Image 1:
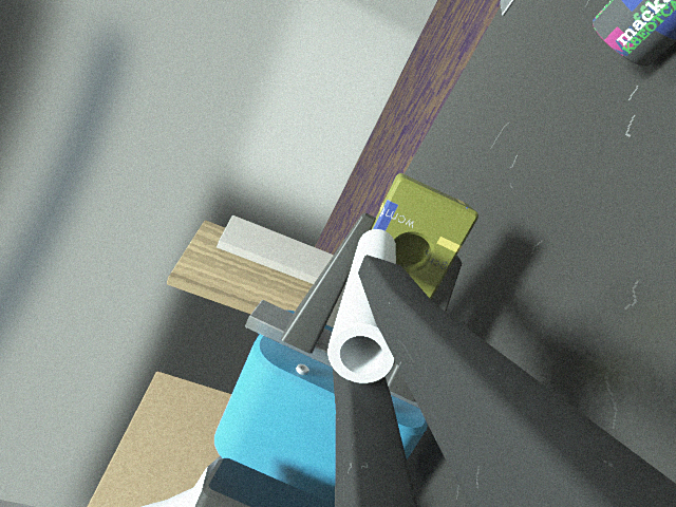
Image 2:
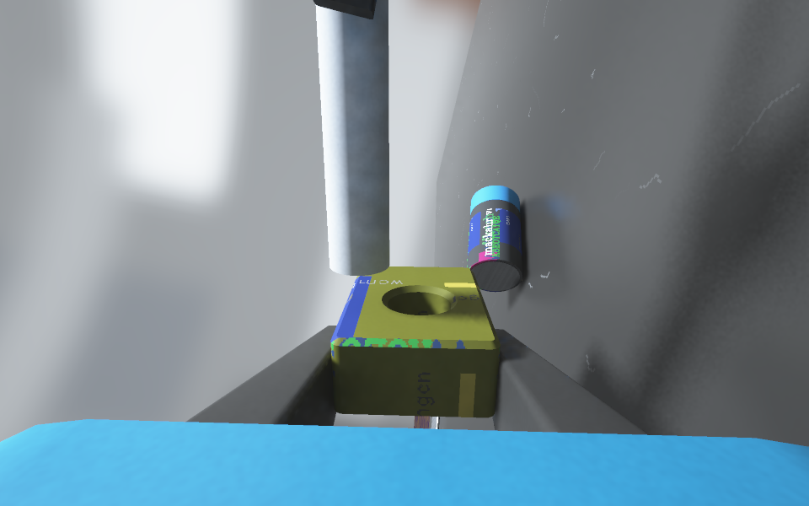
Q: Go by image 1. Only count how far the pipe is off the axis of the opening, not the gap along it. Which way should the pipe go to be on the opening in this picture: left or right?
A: right
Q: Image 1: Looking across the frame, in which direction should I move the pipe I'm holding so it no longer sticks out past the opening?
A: To the right.
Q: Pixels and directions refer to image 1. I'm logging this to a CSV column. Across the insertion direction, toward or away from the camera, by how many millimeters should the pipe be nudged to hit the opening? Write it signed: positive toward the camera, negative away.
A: -5.4
